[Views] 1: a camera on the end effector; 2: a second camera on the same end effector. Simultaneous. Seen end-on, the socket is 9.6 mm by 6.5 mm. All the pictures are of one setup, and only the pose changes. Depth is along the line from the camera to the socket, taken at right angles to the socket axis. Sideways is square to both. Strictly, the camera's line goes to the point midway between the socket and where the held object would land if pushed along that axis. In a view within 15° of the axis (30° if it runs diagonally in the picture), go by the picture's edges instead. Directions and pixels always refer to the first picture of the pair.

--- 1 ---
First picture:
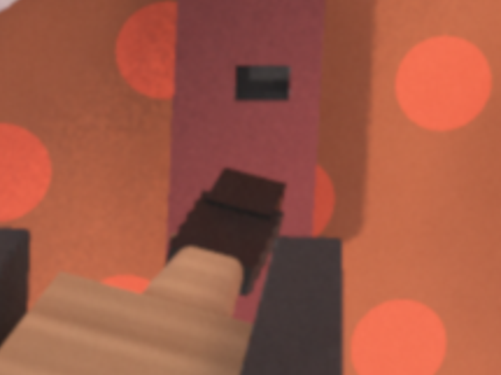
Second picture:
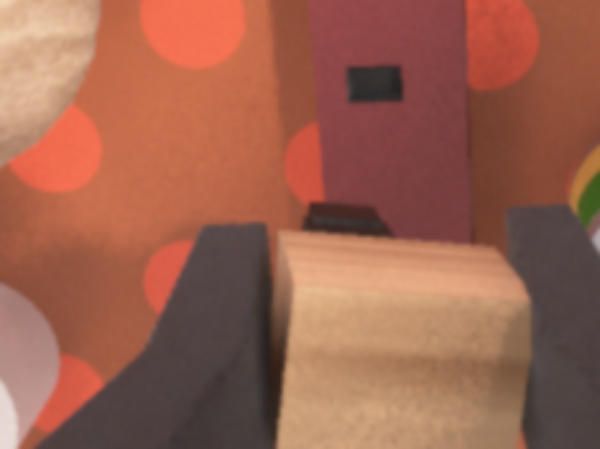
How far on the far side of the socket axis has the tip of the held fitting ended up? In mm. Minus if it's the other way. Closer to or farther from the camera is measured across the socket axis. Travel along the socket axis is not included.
-3
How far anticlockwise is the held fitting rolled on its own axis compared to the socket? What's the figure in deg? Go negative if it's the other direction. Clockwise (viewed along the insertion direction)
-10
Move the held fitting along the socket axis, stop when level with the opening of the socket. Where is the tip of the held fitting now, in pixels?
[264, 67]

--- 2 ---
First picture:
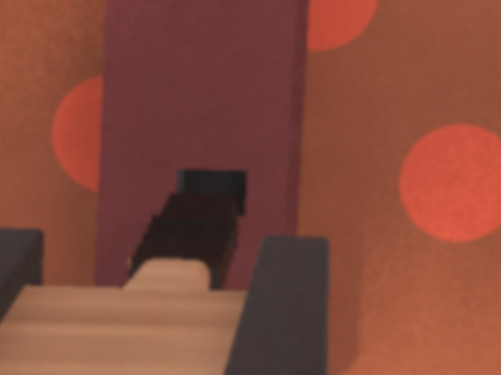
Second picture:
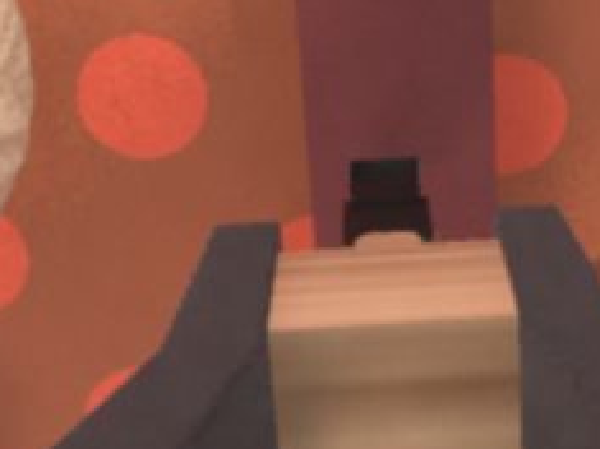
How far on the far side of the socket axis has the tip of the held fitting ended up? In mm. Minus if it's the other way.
0
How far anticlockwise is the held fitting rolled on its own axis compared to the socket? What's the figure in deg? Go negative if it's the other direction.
0
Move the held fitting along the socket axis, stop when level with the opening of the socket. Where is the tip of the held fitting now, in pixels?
[211, 192]

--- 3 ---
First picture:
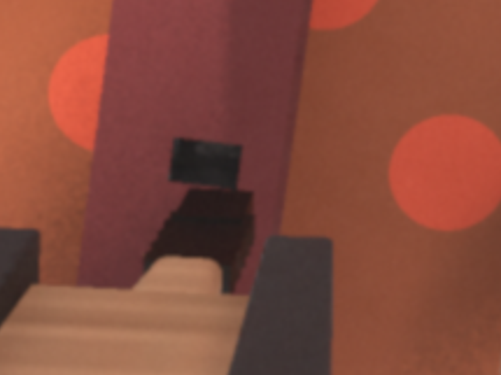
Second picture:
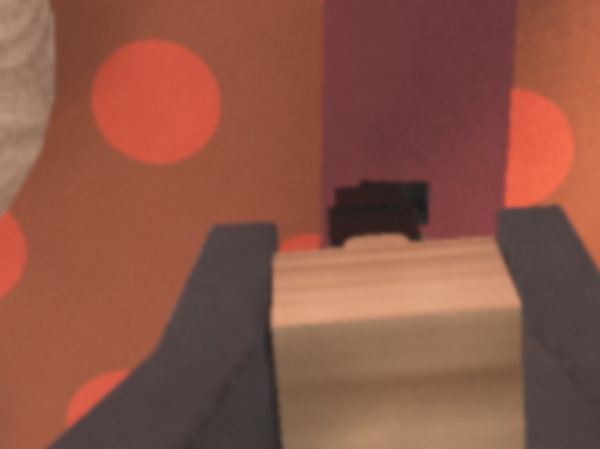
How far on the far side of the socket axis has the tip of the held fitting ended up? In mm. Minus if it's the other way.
+1
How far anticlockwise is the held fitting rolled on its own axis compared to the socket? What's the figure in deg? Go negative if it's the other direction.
+5
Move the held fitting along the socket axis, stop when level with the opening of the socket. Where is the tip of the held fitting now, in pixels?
[230, 183]
